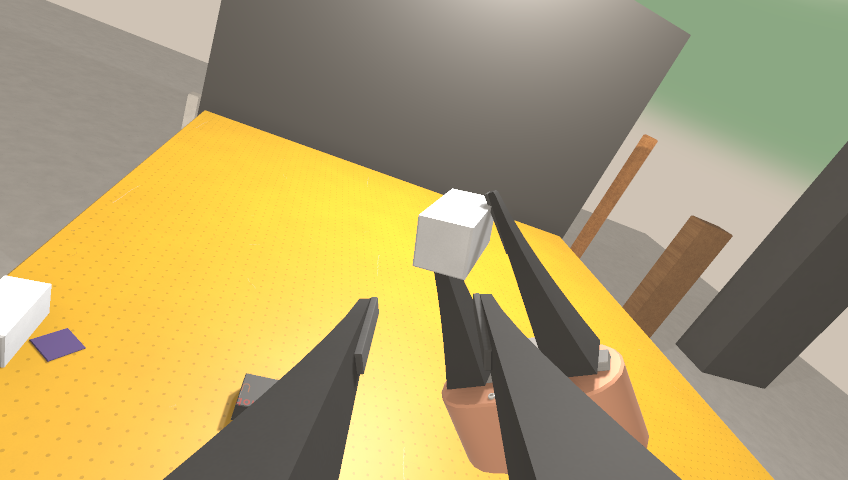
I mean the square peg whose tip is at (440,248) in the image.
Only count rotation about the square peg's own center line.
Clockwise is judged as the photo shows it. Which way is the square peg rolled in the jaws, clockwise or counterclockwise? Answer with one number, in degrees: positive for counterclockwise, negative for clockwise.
-31
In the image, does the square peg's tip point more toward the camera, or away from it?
Toward
